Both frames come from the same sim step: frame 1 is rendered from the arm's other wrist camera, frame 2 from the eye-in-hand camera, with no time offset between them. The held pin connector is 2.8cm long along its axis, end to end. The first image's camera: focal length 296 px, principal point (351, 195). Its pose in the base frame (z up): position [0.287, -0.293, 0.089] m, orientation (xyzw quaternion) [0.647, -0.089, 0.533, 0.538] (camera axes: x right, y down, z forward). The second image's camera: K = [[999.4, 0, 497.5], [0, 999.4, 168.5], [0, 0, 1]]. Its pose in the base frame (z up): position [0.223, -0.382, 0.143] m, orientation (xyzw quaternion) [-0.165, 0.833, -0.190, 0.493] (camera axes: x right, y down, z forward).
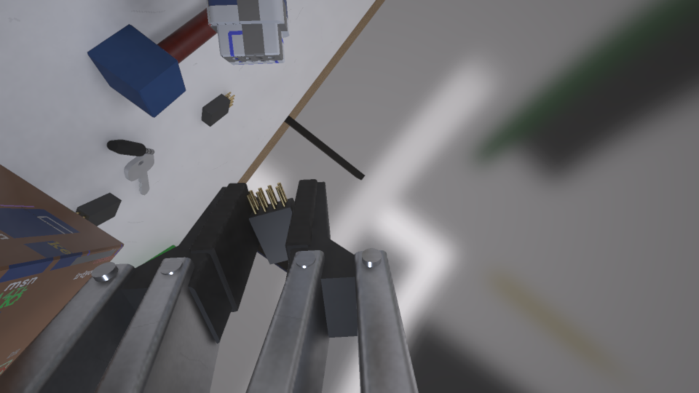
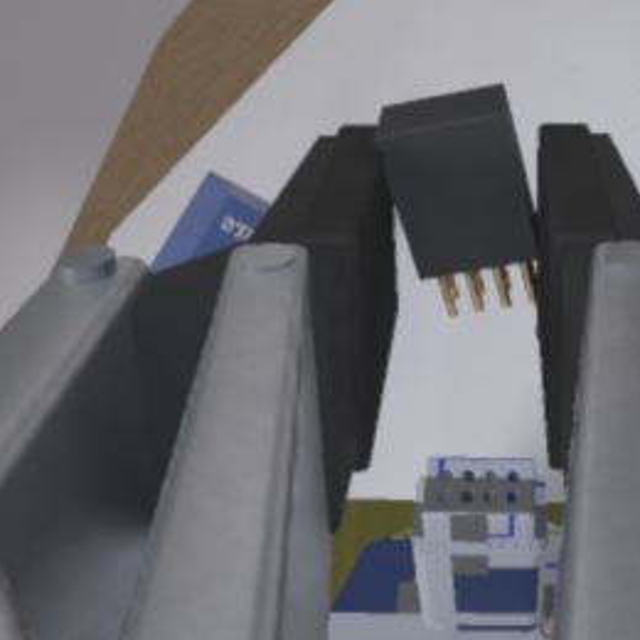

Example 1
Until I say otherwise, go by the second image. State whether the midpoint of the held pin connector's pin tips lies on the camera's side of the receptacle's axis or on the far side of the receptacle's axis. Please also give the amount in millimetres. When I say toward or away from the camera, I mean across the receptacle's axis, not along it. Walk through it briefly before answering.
The second image: tip at (493, 298), receptacle at (479, 485)
The first image: tip at (263, 188), receptacle at (254, 60)
Let g be the gap along the axis, d the offset away from the second image's camera, and s the offset to the right in the second image
s ≈ 2.6 mm
In the second image it looks 22.9 mm out along the axis: 0.48 g + 0.88 d - 0.02 s = 22.9
In the first image it looks 40.3 mm out along the axis: 0.97 g + 0.24 d + 0.07 s = 40.3
Solving: g = 40.4 mm, d = 4.1 mm
=> Far side, 4.1 mm
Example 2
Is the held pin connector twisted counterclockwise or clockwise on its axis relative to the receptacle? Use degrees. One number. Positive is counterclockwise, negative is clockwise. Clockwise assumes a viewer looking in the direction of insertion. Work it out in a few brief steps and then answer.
Across its tip, its midline runs from (450, 305) to (537, 291)
Matched to the receptacle, that would run from (450, 304) to (537, 291)
So it's rolled about 1° counterclockwise
=> +1
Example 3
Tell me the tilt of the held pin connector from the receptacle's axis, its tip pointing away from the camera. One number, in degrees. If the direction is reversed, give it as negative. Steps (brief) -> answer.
Tip at (493, 298)
20 mm back along its center line: (456, 167)
If it were straight, that would be at (492, 188)
The difference has a component of 28.4 px away from the camera
At about 6.01 px/mm, that's 28.4 / 6.01 = 4.7 mm
Its tail end leans asin(4.7 / 20) = 14° that way, so its tip points towards the camera
=> -14
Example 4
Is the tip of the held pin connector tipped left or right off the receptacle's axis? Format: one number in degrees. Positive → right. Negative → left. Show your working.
Tip at (493, 298)
20 mm back along its center line: (456, 167)
If it were straight, that would be at (492, 188)
The difference has a component of 35.9 px left
At about 8.57 px/mm, that's 35.9 / 8.57 = 4.2 mm
Its tail end leans asin(4.2 / 20) = 12° that way, so its tip points right
=> +12
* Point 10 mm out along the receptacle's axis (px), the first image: (257, 94)
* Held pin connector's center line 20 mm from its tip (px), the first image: (283, 236)
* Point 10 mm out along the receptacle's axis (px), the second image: (478, 451)
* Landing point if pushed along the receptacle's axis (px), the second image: (495, 460)
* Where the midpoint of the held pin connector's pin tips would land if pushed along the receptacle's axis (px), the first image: (250, 64)
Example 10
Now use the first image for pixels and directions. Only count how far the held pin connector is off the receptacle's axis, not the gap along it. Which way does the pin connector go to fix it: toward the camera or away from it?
Toward the camera, 4.8 mm.
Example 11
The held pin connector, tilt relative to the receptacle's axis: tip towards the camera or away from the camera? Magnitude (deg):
Towards, 10°
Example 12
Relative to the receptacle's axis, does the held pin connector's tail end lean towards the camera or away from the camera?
Away
